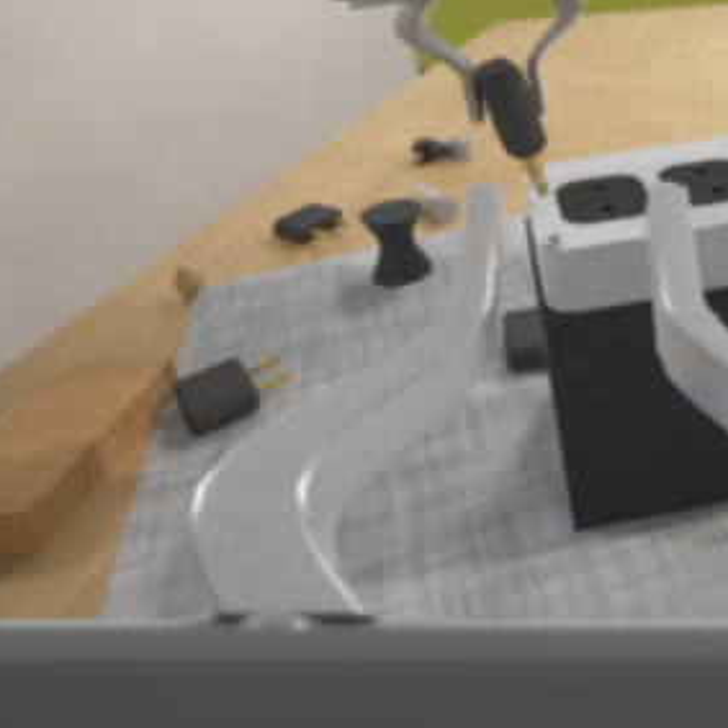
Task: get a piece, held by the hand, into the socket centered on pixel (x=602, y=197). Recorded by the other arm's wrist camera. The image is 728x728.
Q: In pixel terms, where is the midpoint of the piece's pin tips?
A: (540, 188)
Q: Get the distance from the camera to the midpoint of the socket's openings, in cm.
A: 27.7 cm
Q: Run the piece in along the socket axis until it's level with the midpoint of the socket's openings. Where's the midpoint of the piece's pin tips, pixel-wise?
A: (540, 193)
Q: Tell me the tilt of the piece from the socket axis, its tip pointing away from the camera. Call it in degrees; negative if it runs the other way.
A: -3
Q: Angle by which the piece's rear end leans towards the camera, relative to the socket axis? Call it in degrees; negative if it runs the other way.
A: -3
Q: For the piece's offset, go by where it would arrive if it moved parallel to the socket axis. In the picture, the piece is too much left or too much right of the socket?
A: Too much left
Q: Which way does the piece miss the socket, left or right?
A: left
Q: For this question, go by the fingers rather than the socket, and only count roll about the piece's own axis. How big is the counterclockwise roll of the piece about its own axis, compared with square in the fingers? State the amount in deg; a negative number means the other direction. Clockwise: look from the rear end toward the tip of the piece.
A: 18
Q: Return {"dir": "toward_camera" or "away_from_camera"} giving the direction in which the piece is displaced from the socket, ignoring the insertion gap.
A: {"dir": "away_from_camera"}
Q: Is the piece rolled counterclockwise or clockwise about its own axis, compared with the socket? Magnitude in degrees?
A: 6° counterclockwise
